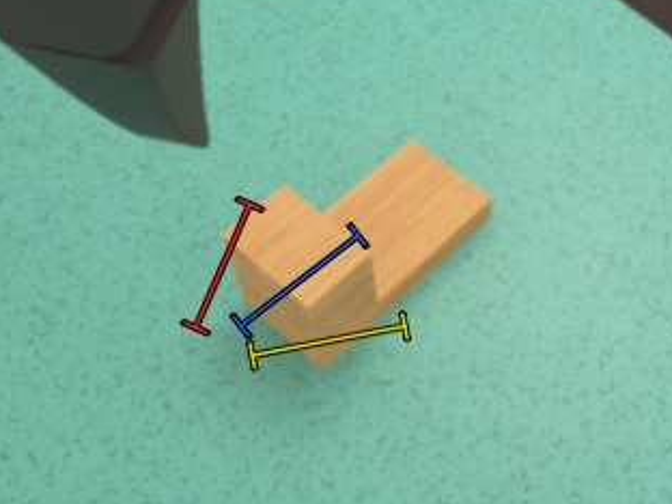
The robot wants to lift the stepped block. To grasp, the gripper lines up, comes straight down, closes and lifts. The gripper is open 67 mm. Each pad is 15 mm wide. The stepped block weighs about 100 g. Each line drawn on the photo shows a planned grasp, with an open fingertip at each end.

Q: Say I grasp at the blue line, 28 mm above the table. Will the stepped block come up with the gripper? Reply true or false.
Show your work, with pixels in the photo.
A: Open fingertips: (241, 325) and (358, 235)
Way in: clear.
The fingers overlap it by 28 mm from their tips.
Width at the pads: 36 mm
Once gripped, the pads press on it head-on.
Weight: about 100 g
Center of mass: (340, 258), 21 mm horizontally from the middle of where it's gripped
The pads can hold that.
Answer: true
